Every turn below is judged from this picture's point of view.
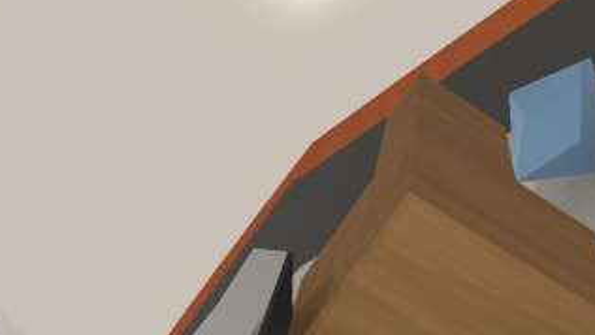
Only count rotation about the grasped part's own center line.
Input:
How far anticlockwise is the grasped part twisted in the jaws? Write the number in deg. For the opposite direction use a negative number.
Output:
-30
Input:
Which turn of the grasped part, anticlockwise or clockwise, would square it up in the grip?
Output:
anticlockwise
